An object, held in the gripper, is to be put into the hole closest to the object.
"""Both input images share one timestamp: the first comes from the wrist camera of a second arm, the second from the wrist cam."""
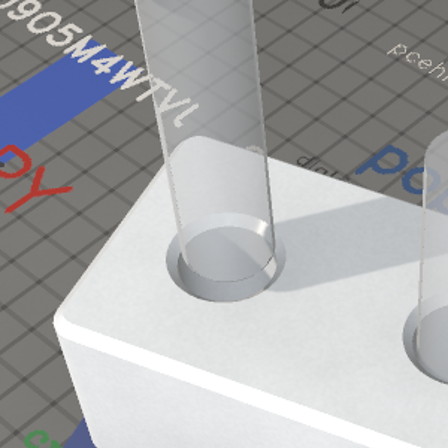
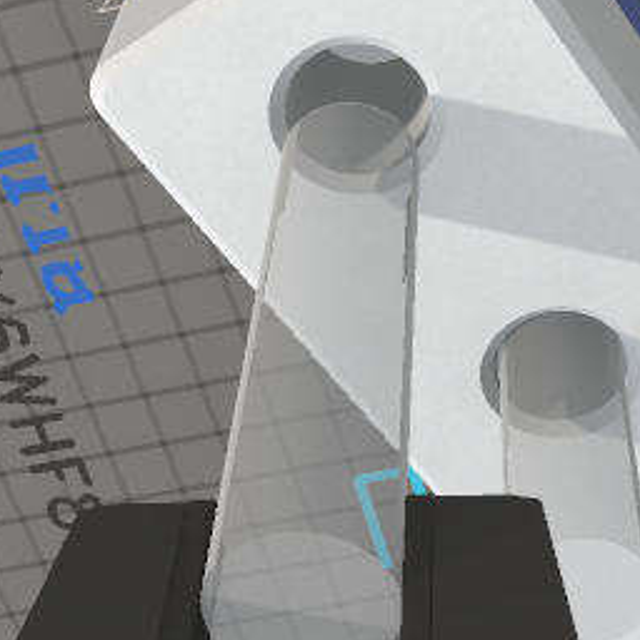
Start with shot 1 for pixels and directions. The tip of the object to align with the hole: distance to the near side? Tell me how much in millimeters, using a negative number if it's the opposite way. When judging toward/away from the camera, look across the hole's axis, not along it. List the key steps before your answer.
Shot 1: leading end at [229, 250], hole at [226, 256]
Shot 2: leading end at [350, 159], hole at [357, 117]
Let g be the gap along the axis, d the offset away from shot 1's camera, and s the offset to the right in shot 1
s ≈ 0.6 mm
In shot 1 it looks 0.9 mm out along the axis: 0.66 g + 0.75 d = 0.9
In shot 2 it looks 4.3 mm out along the axis: 0.46 g - 0.86 d + 0.24 s = 4.3
Solving: g = 4.3 mm, d = -2.6 mm
Answer: -2.6

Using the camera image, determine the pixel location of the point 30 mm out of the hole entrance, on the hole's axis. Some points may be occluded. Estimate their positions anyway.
[204, 108]

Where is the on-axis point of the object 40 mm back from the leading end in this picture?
[198, 35]

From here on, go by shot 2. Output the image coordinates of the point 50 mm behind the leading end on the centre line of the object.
[317, 468]

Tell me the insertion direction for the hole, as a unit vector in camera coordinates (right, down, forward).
[0.02, -0.54, 0.84]

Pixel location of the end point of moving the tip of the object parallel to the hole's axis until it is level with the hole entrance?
[353, 139]

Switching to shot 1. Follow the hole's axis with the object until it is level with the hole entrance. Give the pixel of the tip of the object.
[231, 268]

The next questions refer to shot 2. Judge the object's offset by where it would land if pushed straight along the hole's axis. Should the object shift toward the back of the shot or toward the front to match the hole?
Toward the front

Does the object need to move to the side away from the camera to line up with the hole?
No
